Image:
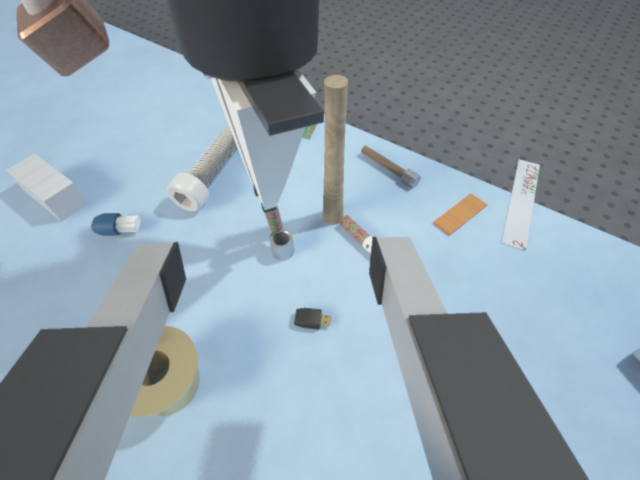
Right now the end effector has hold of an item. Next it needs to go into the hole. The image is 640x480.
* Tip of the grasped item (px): (276, 226)
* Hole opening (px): (280, 237)
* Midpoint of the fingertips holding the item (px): (265, 200)
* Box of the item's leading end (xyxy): [269, 221, 282, 232]
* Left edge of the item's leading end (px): (269, 228)
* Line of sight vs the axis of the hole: 37.2°
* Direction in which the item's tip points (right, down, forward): [0.06, 0.51, 0.86]
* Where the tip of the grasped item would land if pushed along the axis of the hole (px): (276, 229)
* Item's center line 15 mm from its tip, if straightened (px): (274, 214)

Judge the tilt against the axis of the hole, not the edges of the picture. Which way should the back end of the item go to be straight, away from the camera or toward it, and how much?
Away from the camera, 4.9 degrees.

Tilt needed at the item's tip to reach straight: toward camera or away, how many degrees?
Toward, 4.9°

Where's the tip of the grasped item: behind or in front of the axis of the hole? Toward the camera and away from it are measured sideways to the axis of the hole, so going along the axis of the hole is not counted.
Behind

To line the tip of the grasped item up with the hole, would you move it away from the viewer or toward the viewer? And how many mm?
8.7 mm toward

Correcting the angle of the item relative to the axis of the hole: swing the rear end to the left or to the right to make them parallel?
Right

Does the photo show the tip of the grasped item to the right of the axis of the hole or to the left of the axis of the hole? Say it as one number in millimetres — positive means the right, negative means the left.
-2.2

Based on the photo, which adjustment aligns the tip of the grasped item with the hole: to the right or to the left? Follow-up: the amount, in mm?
2.2 mm right
